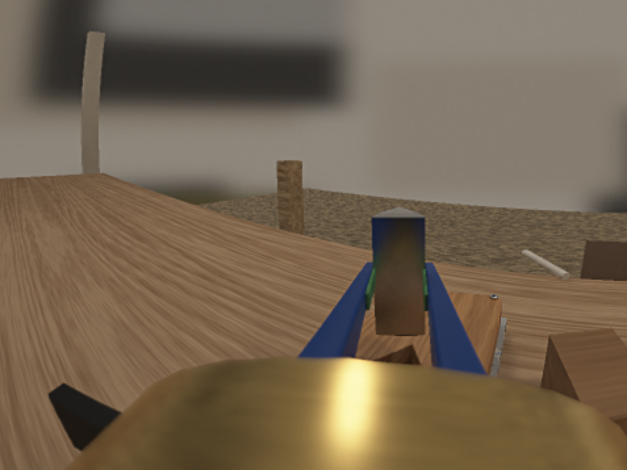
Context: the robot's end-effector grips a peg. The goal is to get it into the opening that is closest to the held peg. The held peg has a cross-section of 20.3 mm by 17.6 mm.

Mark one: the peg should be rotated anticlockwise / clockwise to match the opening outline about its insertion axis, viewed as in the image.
clockwise
